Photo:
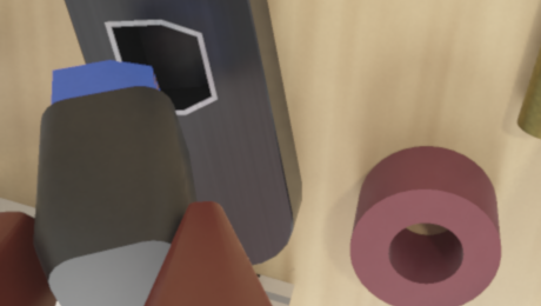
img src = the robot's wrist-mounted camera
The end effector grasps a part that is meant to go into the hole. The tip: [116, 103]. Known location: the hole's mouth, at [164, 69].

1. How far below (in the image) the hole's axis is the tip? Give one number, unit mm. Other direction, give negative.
0.3
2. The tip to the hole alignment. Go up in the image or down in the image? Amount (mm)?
Up, 0.3 mm
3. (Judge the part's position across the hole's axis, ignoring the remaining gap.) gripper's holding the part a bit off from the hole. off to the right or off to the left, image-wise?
to the left
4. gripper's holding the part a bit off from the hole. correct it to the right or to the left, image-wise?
to the right
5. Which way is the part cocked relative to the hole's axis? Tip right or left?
Left
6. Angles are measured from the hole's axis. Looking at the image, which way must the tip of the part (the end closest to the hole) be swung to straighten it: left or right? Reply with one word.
right
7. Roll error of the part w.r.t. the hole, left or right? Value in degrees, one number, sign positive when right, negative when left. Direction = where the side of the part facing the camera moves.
0
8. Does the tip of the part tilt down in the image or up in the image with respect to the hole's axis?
Up
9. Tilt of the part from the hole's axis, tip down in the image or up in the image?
Up
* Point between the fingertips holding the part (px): [126, 238]
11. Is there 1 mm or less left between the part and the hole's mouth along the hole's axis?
No
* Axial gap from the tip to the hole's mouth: 12.4 mm
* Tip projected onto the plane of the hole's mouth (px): [143, 71]
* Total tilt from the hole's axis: 21°
